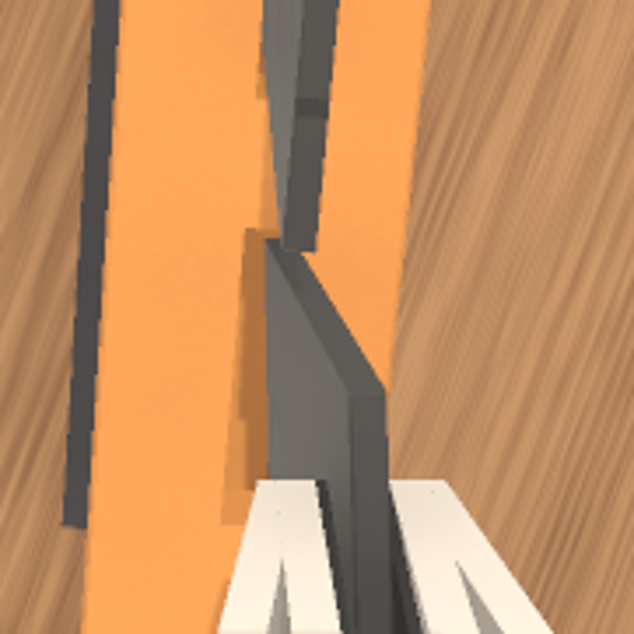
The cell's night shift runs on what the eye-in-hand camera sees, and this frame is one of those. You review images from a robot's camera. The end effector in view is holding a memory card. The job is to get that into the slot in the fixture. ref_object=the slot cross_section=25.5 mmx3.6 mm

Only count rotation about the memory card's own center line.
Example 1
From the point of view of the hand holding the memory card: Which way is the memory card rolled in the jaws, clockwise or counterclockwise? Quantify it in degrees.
0.9 deg counterclockwise
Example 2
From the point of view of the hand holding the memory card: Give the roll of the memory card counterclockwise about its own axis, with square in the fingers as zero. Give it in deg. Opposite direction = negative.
0.9
